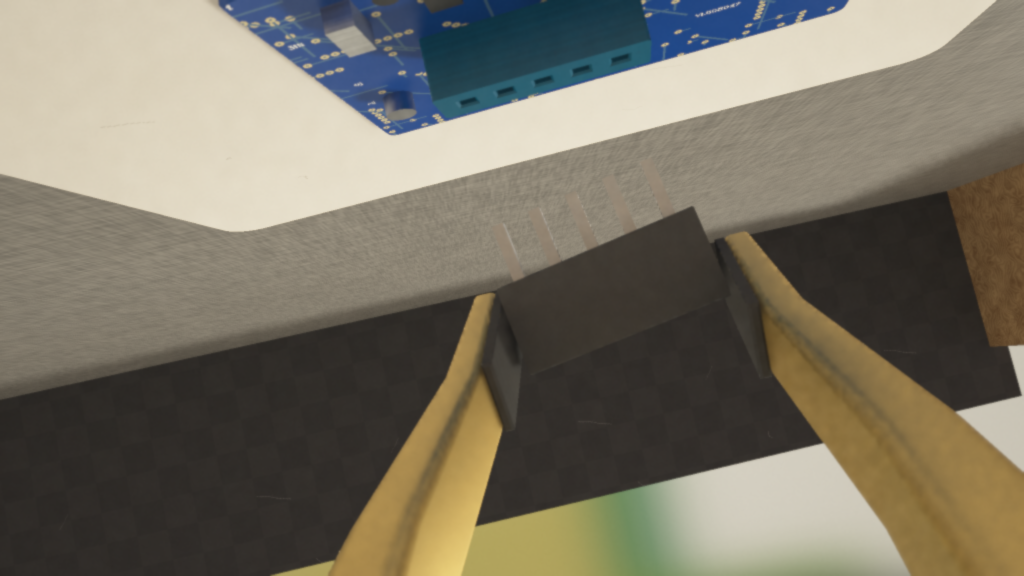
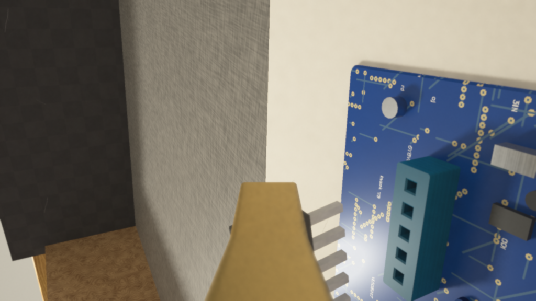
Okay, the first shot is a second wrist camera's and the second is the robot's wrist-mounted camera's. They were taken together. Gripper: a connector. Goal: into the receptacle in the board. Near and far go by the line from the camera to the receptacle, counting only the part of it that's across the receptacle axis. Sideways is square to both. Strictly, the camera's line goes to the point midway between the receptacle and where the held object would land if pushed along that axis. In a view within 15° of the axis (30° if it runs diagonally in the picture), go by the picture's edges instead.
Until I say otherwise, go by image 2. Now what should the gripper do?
Tilt the connector's back end 7 degrees up in the image and 6 degrees towards the camera, pivoting on its leading end. Then push it straight in.
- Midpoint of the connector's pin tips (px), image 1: x=570, y=193
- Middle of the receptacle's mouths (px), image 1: x=542, y=81
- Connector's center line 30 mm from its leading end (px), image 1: x=628, y=333
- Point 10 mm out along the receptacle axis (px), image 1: x=553, y=128
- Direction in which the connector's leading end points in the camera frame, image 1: [-0.37, -0.92, 0.10]
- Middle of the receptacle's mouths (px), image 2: x=404, y=233
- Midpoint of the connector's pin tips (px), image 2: x=344, y=254
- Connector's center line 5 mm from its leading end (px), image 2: x=330, y=261
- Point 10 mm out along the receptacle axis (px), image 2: x=380, y=241
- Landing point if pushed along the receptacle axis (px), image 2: x=404, y=234
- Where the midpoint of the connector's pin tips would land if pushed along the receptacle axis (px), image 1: x=544, y=80
